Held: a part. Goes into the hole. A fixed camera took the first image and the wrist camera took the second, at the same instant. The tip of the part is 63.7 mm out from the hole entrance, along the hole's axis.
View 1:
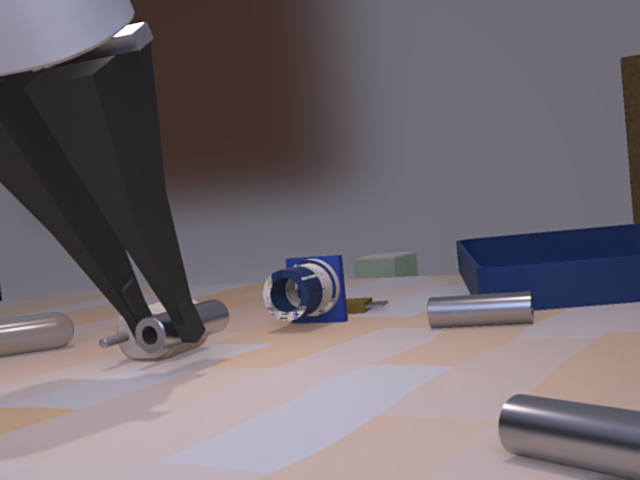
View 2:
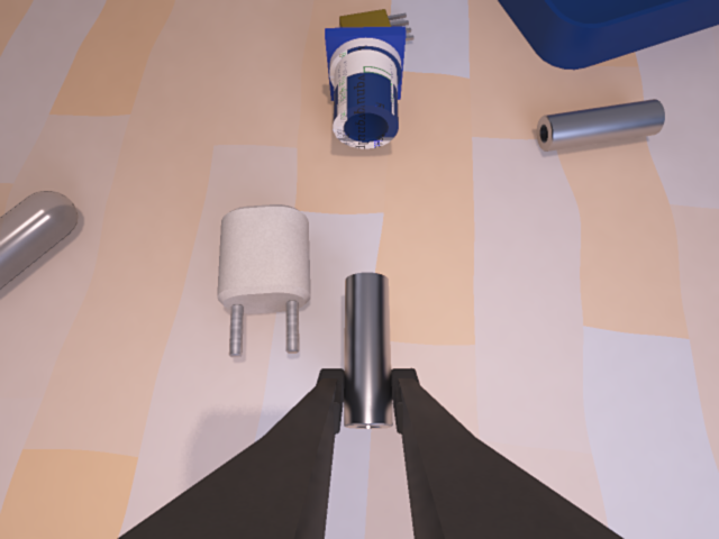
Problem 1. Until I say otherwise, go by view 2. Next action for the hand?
It's lined up and straight, so guide it straight in.
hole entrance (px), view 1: [285, 295]
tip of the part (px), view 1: [215, 315]
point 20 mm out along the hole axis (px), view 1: [265, 301]
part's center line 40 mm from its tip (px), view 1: [159, 332]
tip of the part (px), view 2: [366, 280]
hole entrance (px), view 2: [365, 128]
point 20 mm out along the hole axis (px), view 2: [366, 171]
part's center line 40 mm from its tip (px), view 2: [368, 403]
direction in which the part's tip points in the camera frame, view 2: [0.00, -0.92, 0.40]
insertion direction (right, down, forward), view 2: [0.00, -0.91, 0.41]
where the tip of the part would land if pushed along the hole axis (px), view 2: [365, 128]
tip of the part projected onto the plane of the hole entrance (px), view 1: [285, 295]
